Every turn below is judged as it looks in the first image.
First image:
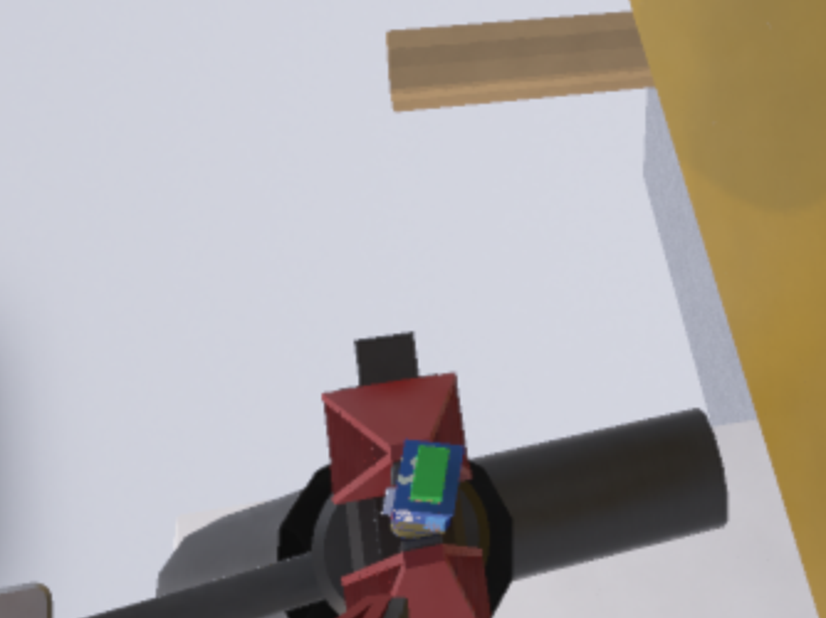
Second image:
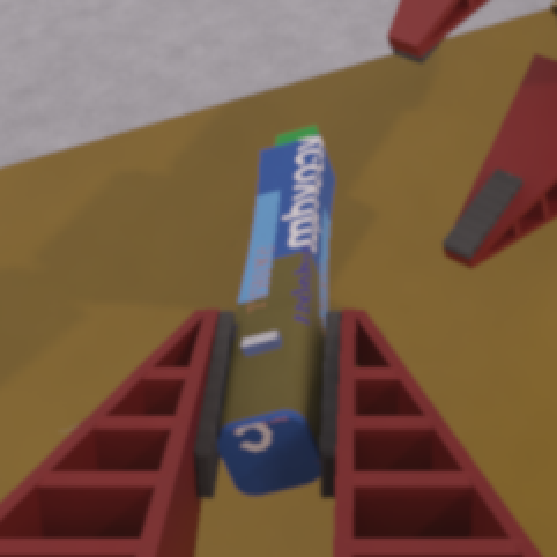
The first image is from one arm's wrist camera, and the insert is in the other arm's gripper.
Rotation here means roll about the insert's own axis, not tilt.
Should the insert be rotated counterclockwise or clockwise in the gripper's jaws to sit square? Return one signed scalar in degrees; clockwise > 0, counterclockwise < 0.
-17.2
